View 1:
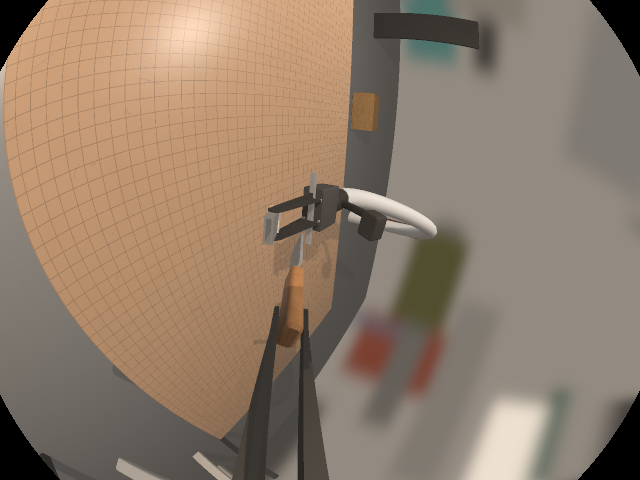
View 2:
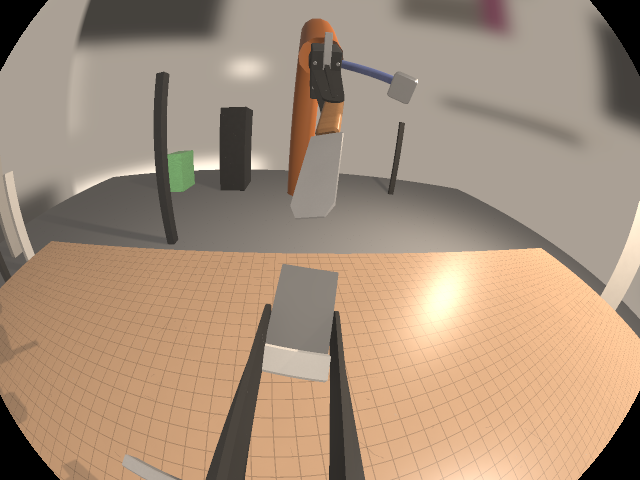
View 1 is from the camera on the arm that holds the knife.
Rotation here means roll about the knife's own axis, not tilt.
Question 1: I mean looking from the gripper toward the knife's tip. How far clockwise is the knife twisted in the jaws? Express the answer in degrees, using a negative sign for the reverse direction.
18.7

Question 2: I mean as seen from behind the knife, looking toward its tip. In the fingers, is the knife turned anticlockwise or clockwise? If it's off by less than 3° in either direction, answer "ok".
clockwise

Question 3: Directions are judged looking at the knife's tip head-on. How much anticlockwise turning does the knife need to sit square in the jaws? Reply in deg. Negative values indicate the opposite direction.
-18.7
